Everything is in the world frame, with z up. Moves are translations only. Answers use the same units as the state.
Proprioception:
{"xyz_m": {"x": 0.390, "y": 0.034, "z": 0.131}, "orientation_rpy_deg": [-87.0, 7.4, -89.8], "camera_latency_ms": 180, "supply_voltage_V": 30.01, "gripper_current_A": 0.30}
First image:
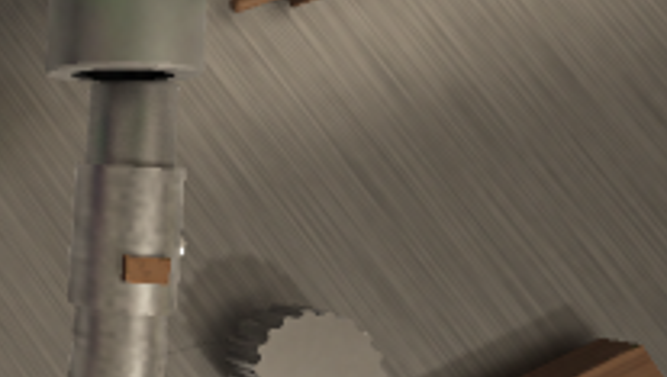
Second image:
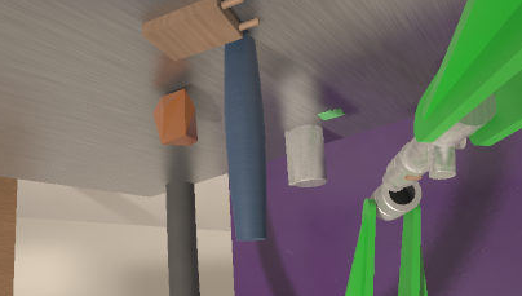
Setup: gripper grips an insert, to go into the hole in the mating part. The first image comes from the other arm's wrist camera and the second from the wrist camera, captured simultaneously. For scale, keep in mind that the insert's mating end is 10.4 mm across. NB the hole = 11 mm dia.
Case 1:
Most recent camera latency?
180 ms
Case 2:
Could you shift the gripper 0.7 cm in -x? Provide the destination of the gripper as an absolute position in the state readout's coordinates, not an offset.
{"x": 0.383, "y": 0.034, "z": 0.131}
